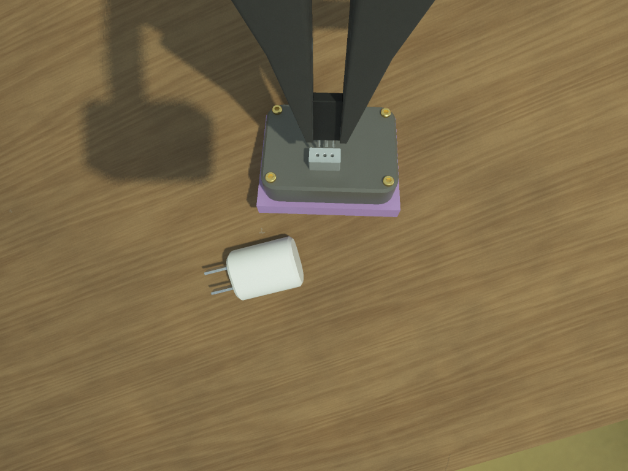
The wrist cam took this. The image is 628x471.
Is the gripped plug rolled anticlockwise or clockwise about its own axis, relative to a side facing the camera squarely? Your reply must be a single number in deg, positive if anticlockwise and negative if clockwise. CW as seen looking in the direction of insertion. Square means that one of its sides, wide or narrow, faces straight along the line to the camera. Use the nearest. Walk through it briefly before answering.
Across its tip, its midline runs from (317, 145) to (335, 146)
Square to the camera, that would run from (317, 145) to (335, 146)
So it's rolled about 0°
Final answer: 0
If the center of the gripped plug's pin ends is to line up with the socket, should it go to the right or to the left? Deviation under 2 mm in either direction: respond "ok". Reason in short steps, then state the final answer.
Tip at (326, 146), socket at (324, 155)
Gap along the axis ≈ 6.3 mm
Pushed straight in, it lands at (326, 153)
Its miss has a component of 1.2 px to the right
Scale that way ≈ 2.1 px/mm
Offset = 1.2 / 2.1 = 0.6 mm
Final answer: ok
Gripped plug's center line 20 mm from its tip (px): (327, 117)
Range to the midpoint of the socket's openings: 17.7 cm
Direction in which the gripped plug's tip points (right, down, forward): [0.00, 0.36, 0.93]
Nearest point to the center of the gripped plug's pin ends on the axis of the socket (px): (325, 147)
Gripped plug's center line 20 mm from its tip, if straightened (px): (327, 117)
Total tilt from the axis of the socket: 0 degrees
